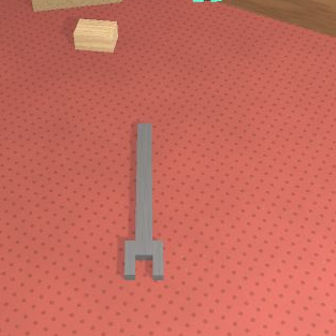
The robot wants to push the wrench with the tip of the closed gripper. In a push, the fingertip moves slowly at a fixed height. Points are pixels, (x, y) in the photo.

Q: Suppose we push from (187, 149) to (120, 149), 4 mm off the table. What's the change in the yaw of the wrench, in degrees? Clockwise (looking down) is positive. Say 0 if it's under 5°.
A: -24
